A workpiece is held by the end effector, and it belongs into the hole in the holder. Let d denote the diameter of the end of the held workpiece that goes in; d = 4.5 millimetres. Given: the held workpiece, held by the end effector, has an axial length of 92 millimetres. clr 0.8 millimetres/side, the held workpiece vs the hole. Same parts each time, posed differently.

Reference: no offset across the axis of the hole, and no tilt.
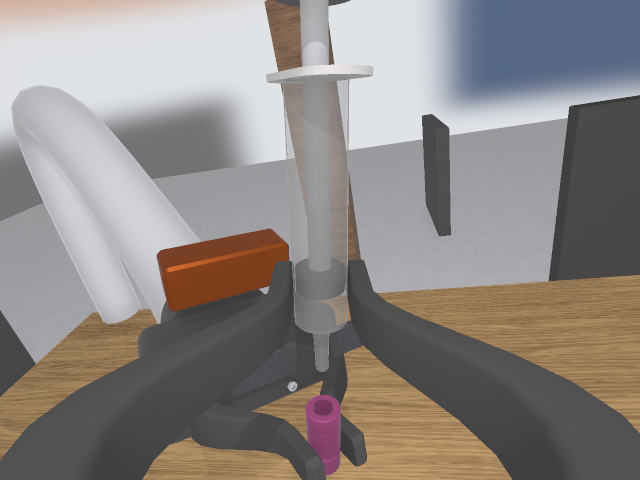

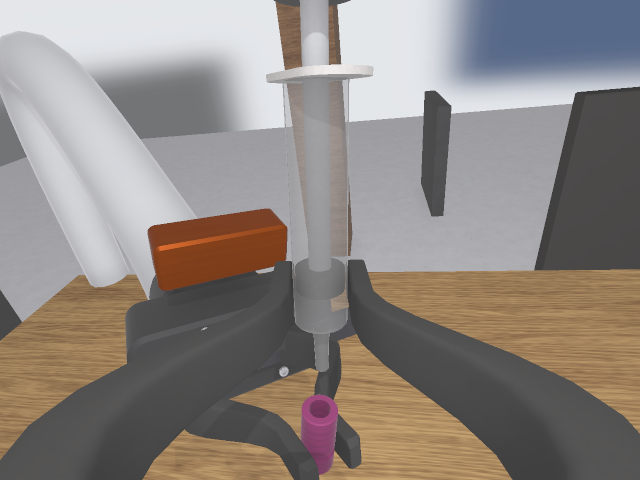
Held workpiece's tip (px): (322, 367)
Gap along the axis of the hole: 11.4 mm

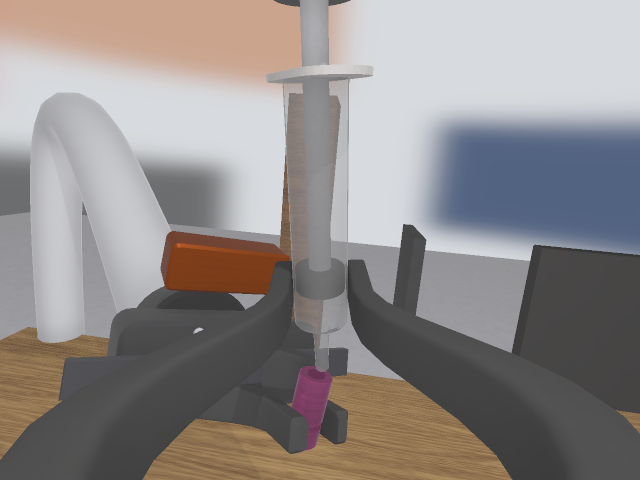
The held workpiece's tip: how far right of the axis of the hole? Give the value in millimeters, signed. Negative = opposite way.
1.2
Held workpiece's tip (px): (322, 367)
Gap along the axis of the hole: 6.3 mm

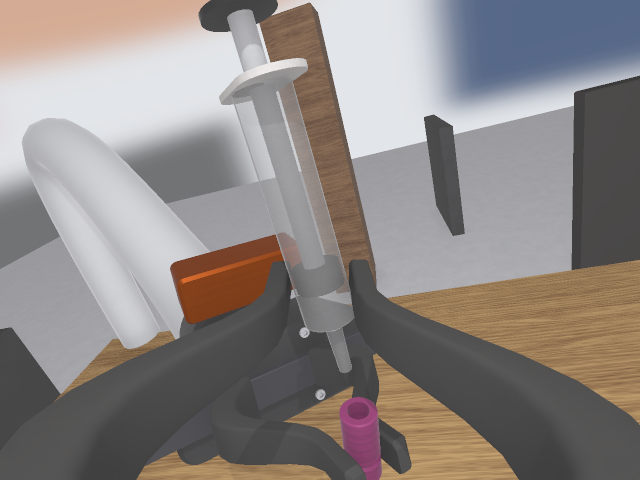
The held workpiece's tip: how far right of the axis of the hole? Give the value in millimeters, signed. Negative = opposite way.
-2.3
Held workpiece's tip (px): (345, 368)
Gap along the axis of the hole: 10.6 mm

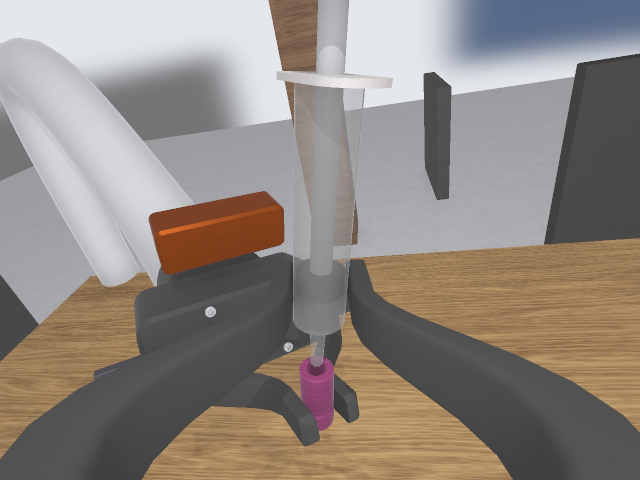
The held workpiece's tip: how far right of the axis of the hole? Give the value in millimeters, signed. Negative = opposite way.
0.1
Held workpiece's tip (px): (316, 362)
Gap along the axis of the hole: 4.6 mm

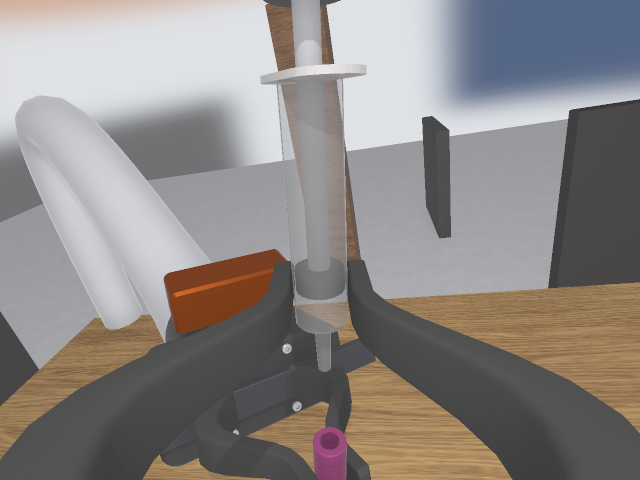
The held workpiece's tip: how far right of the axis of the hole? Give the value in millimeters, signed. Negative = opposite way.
-1.2
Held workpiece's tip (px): (324, 367)
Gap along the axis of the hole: 27.1 mm
